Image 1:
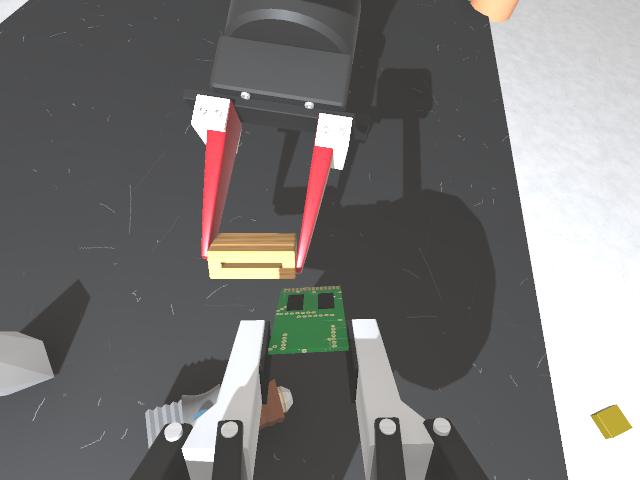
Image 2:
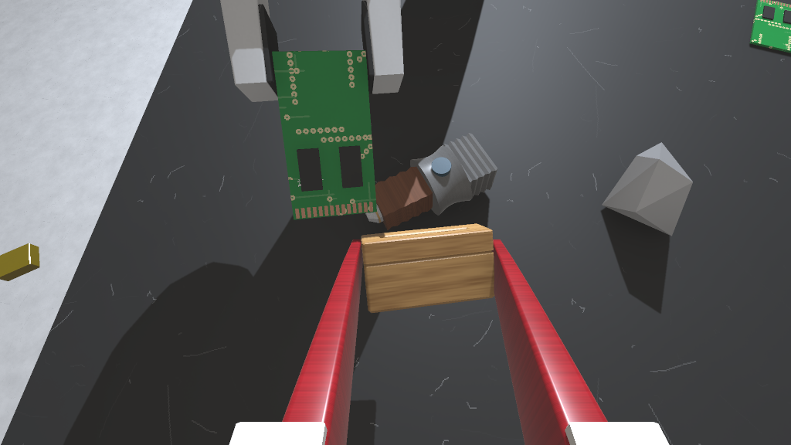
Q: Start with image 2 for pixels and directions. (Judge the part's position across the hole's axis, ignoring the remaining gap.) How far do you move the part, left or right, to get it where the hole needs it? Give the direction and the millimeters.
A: 31 mm right
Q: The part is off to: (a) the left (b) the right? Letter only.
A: a
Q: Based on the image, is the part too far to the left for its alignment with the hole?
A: Yes
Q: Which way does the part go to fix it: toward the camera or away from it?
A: Toward the camera, 7 mm.
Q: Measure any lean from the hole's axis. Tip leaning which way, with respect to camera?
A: Away from the camera.
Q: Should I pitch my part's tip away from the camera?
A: No.
